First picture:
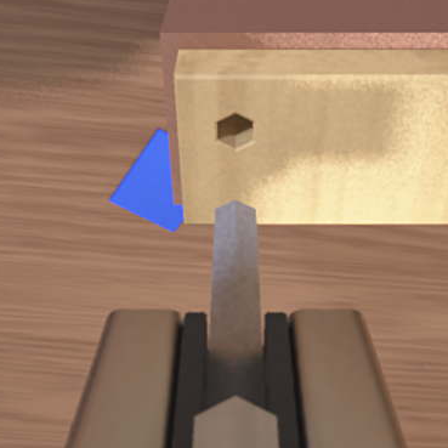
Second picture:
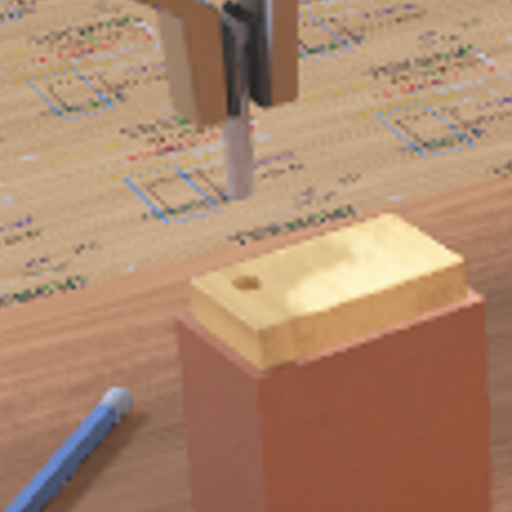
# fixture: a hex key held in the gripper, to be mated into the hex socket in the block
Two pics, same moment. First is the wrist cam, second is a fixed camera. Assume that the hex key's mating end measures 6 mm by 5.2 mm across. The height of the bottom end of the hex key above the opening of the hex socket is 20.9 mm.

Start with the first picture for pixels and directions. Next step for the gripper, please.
It's lined up and straight, so push it straight in.
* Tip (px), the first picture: x=235, y=216
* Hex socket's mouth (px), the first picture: x=235, y=132
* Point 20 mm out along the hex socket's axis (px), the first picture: x=235, y=212
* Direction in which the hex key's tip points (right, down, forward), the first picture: [0.00, -0.58, 0.81]
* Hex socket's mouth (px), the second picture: x=249, y=283
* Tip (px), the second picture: x=242, y=195
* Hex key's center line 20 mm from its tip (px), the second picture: x=235, y=109
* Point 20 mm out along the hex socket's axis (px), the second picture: x=242, y=199
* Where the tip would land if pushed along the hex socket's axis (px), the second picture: x=248, y=282
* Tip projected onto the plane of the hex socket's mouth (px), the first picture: x=235, y=131
